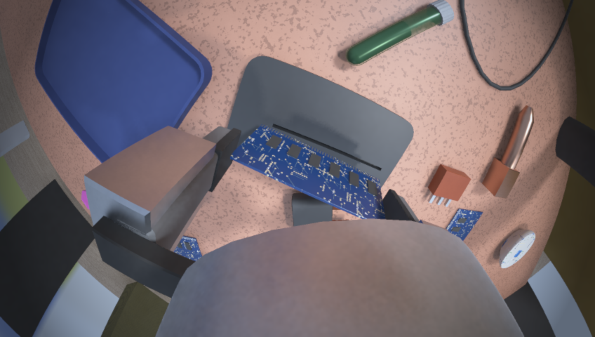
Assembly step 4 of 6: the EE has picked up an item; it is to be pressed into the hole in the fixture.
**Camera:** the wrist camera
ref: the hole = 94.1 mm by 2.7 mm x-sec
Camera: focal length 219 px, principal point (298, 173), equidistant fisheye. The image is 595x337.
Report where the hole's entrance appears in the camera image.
(330, 148)
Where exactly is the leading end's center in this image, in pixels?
(322, 152)
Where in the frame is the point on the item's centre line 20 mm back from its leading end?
(318, 166)
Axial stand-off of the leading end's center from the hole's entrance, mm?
14 mm
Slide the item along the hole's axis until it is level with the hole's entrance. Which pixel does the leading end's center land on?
(321, 144)
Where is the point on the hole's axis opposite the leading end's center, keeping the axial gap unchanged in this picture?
(332, 155)
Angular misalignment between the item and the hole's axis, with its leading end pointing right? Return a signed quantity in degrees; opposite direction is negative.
10.2
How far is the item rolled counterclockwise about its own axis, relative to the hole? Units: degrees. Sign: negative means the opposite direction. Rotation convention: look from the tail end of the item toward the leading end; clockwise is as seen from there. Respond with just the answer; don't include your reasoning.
0.0
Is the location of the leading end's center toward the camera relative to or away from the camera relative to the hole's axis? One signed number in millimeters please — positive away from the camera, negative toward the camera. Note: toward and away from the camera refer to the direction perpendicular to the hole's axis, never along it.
-4
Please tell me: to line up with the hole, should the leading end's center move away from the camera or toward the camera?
Away
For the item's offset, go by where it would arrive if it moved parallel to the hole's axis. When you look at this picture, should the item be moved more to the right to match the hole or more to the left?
right
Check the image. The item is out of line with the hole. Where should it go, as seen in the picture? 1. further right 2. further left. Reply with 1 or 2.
1
